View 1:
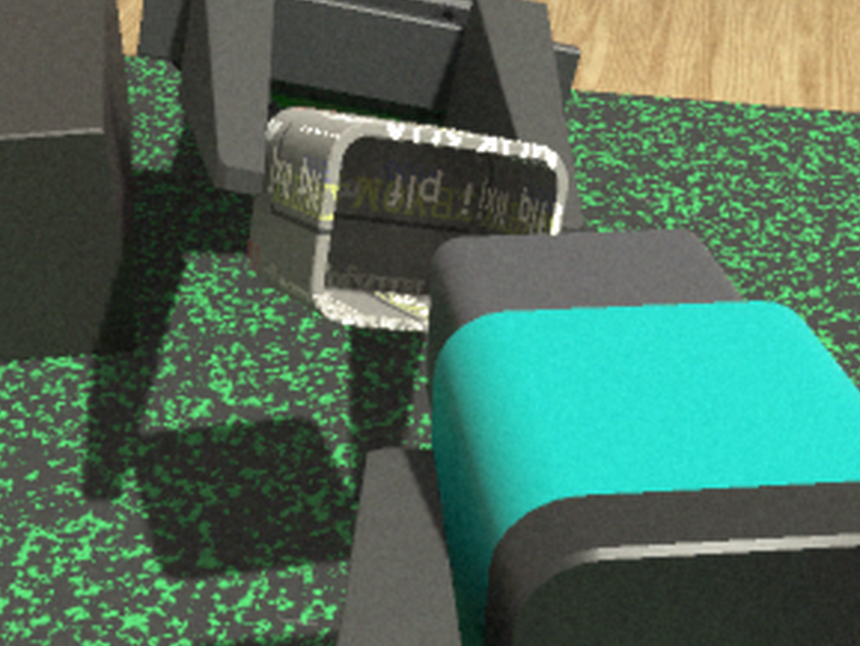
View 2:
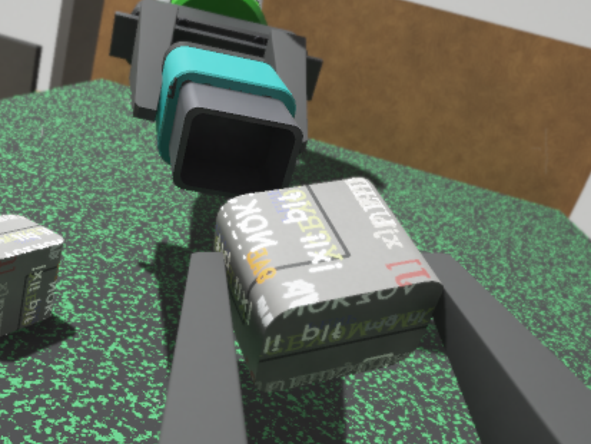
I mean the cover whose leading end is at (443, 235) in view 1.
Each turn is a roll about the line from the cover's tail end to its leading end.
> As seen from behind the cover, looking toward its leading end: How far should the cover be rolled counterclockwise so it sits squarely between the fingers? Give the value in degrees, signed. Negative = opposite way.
+2
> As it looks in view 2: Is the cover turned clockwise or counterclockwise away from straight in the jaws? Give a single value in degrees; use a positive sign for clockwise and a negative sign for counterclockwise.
+2
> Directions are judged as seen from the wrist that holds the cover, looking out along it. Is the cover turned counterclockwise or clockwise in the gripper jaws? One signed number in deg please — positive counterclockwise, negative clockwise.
-2
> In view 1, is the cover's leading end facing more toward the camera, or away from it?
toward
